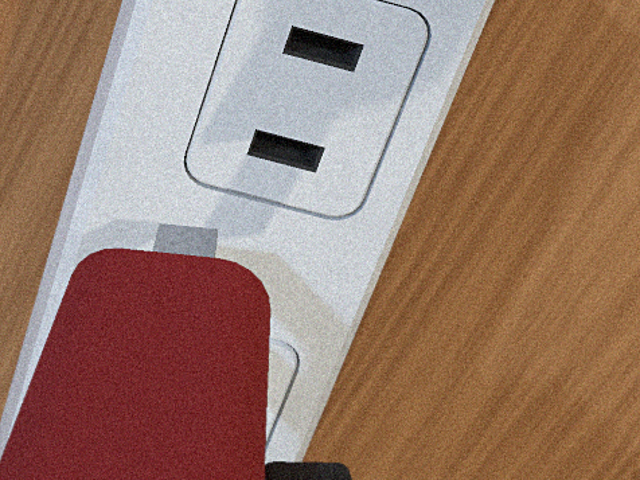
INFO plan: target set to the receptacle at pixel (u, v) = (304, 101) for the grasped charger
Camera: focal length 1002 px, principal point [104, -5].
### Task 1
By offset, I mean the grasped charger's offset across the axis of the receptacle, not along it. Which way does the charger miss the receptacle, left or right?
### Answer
left
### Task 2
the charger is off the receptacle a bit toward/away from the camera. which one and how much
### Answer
away, 16 mm
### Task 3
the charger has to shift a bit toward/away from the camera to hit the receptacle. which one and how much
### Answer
toward, 16 mm
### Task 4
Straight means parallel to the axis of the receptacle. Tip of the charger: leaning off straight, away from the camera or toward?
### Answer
Away
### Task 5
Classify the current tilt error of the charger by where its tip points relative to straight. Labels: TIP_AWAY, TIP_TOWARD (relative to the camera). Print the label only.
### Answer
TIP_AWAY
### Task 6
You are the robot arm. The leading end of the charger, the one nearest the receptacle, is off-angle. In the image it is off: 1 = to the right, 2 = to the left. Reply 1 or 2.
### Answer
1
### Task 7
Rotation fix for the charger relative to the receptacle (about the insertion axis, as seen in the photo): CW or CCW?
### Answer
CW
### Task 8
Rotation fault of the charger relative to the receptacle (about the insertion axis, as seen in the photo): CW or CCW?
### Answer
CCW
